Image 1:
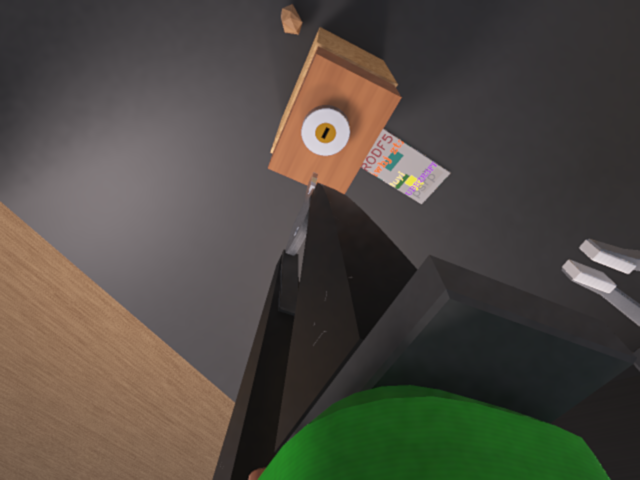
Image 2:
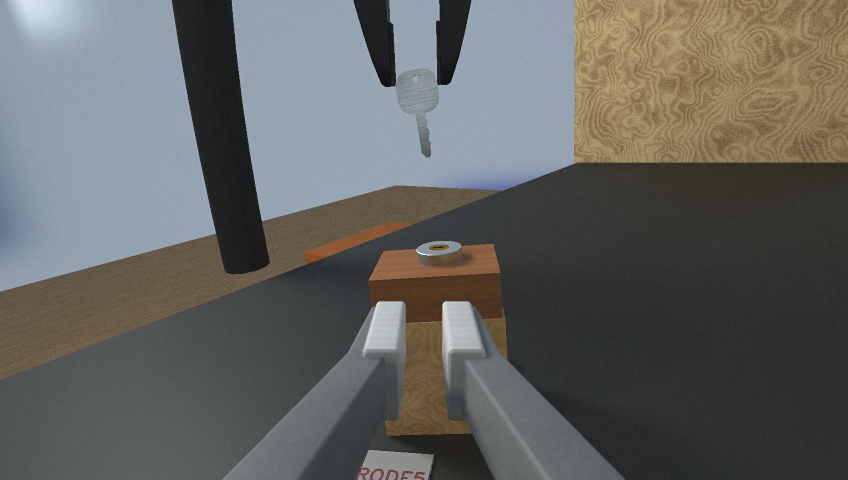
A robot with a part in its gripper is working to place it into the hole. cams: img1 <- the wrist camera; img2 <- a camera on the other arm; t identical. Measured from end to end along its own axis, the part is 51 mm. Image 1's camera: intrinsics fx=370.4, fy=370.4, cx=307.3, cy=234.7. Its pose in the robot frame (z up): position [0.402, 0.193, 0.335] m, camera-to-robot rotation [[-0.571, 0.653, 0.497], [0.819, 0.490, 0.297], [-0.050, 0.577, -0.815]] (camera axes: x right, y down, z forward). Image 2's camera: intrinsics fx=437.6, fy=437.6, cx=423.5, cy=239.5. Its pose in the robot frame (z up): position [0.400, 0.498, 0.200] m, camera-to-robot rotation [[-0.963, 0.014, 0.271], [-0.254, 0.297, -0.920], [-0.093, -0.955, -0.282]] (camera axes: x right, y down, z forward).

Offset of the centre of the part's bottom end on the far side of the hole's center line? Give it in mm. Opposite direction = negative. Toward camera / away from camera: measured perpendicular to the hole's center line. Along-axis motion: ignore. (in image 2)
4.5
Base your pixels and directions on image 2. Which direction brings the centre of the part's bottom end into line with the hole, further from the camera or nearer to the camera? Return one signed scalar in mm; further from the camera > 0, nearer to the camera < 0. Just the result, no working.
-4.5
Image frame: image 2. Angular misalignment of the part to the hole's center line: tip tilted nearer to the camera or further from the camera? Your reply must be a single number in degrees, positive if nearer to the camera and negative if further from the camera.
3
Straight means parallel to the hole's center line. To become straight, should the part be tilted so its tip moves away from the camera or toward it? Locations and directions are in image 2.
It should be tilted so its tip moves away from the camera.
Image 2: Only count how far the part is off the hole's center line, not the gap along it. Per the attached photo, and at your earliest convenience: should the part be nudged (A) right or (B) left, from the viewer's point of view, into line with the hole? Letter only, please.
A
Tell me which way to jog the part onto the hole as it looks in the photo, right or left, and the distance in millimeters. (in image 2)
Right, 1.4 millimeters
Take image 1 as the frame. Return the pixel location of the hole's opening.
(325, 133)
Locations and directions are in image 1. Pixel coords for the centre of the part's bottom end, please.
(314, 174)
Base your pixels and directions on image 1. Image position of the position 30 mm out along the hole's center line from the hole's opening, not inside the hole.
(325, 152)
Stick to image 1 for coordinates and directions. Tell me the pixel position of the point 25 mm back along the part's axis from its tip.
(307, 202)
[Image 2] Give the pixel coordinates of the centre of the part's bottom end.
(428, 157)
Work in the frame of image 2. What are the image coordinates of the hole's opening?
(438, 247)
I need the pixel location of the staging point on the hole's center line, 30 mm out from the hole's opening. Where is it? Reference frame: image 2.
(434, 201)
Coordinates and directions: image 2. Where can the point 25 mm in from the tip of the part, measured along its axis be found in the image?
(421, 115)
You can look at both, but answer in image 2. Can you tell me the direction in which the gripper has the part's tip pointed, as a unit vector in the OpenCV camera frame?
[0.17, 0.96, 0.22]
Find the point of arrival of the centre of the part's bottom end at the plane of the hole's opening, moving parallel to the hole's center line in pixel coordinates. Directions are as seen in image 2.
(436, 245)
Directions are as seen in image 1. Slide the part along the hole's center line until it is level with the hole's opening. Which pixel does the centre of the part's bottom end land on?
(317, 132)
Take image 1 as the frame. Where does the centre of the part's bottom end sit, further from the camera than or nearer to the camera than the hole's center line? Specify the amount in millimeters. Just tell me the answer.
0.0 mm
